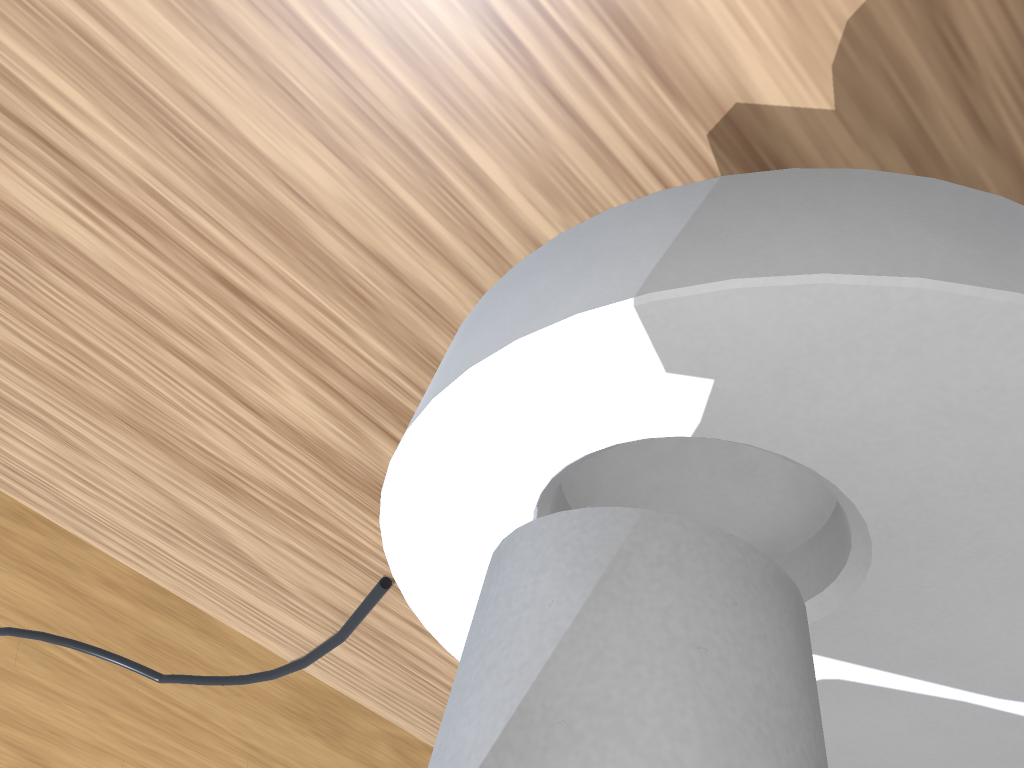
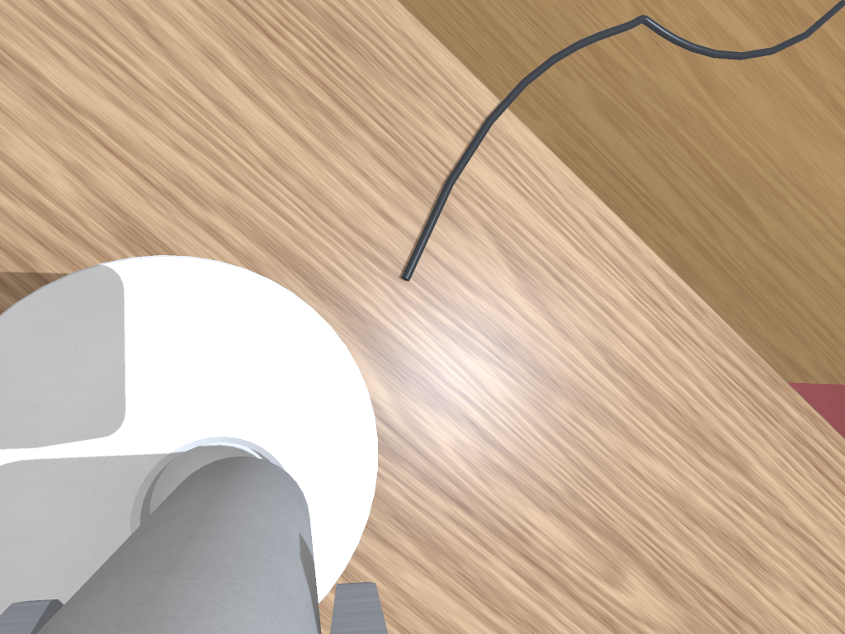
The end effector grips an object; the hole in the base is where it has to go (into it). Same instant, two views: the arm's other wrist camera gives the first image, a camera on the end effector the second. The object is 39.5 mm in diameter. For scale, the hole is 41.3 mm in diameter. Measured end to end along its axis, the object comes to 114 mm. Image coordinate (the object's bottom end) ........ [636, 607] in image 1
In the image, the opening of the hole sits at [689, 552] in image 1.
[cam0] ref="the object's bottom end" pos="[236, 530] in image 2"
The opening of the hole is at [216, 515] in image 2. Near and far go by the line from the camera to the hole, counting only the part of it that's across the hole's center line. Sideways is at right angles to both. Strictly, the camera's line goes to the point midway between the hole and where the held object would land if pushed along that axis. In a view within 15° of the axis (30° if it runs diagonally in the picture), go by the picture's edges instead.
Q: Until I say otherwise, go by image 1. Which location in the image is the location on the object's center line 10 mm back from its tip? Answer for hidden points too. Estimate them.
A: [630, 685]
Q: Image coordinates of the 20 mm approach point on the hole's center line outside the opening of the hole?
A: [687, 694]
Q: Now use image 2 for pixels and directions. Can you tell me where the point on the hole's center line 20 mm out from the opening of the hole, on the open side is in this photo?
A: [204, 538]
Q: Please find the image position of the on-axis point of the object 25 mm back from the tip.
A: [224, 564]
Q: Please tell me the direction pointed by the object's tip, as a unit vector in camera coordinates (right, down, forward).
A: [-0.24, 0.09, 0.97]
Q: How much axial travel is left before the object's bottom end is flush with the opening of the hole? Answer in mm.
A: 11 mm
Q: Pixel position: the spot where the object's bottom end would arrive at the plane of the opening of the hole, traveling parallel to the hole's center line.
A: [240, 518]
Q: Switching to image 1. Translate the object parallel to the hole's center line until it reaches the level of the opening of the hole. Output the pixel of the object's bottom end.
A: [642, 536]
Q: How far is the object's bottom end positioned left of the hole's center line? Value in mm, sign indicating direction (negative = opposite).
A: 6
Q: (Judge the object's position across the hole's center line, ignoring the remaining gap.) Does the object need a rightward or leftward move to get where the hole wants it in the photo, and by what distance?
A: Rightward, 6 mm
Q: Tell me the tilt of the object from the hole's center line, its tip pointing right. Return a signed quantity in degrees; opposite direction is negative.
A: 0.0
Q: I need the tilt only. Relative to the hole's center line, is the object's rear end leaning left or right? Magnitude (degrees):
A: 0.0°
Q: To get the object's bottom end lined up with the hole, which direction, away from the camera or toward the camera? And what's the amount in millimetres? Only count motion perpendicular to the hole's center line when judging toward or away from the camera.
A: Away, 2 mm
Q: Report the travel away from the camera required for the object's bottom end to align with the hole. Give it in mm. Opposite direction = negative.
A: 2
